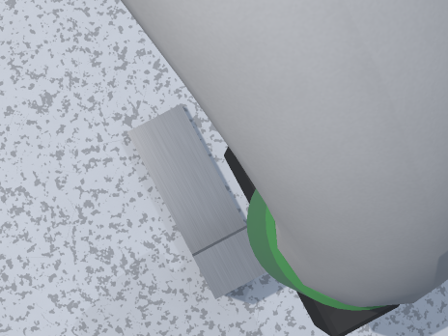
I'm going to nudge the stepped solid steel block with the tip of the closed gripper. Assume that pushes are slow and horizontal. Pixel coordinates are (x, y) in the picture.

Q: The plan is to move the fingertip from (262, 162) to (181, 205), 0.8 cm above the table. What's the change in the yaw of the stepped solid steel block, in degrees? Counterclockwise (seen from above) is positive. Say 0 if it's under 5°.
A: 37

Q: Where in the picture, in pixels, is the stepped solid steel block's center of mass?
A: (215, 231)

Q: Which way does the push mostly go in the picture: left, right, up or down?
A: left
